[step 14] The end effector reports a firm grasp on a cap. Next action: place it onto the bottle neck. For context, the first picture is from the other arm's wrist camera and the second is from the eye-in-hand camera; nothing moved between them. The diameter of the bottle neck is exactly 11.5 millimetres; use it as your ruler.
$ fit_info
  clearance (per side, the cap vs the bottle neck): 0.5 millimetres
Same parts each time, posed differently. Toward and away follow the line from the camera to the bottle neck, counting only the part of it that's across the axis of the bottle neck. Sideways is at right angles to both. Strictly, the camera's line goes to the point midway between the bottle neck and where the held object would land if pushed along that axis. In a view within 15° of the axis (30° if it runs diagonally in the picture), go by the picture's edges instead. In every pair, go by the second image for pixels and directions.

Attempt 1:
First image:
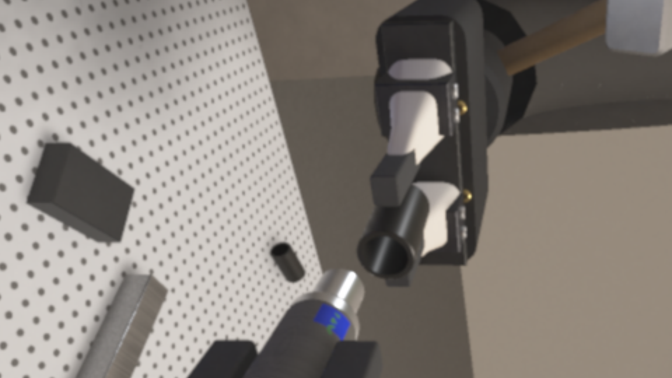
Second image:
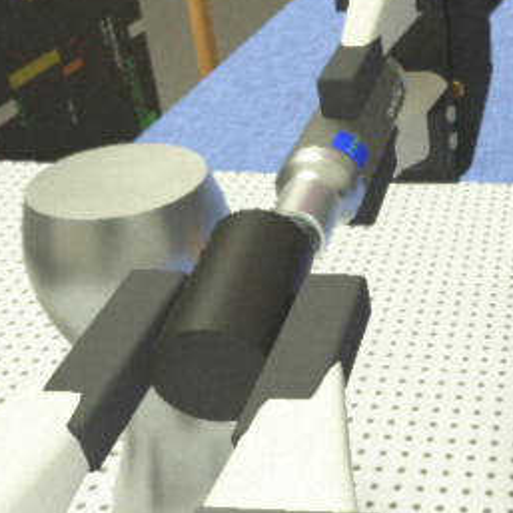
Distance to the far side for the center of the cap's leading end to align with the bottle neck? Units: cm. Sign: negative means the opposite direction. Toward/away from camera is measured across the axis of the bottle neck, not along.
0.7

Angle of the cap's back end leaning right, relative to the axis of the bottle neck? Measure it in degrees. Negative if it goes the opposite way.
4

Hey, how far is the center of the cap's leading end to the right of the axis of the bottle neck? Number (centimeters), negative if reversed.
-0.4

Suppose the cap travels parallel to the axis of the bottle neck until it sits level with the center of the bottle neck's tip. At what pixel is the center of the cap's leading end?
(290, 199)

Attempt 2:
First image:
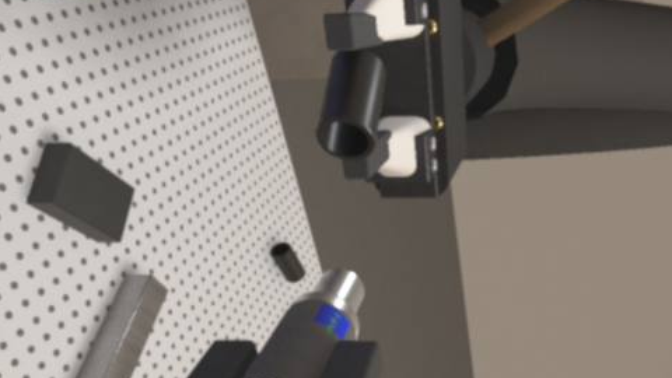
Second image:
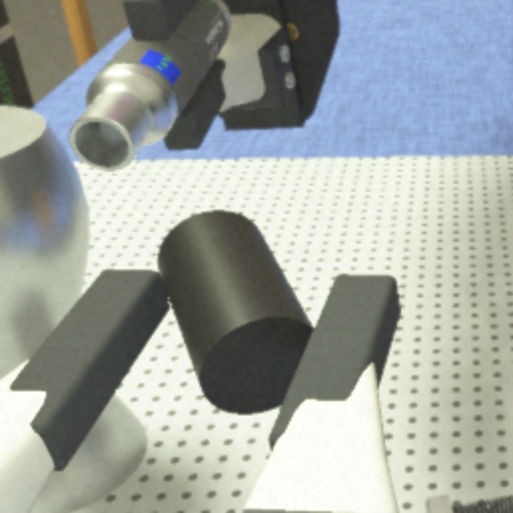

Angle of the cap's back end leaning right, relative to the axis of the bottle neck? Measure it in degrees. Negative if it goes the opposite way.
22

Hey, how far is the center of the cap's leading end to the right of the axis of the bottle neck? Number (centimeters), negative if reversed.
2.4

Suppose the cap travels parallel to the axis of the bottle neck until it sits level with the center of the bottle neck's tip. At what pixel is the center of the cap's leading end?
(255, 154)

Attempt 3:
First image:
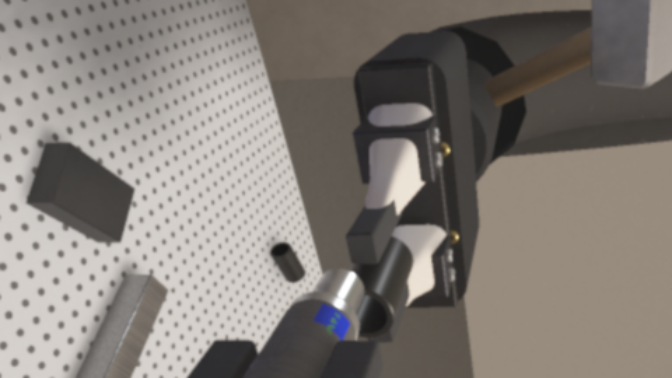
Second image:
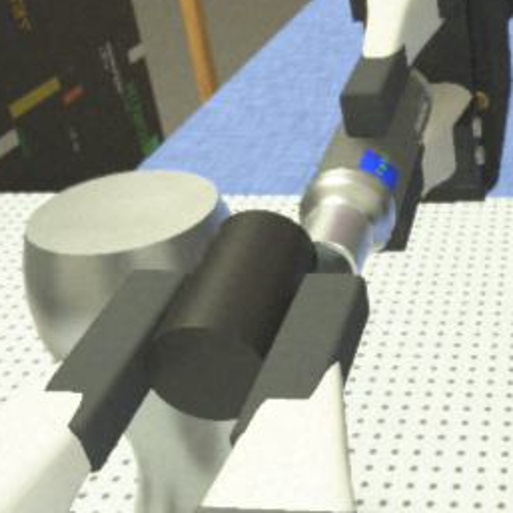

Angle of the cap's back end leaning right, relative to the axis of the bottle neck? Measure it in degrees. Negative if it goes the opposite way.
2

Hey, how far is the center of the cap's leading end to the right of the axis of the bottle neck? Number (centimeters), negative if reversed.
-0.9

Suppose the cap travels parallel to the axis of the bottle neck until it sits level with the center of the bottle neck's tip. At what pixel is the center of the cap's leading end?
(267, 250)
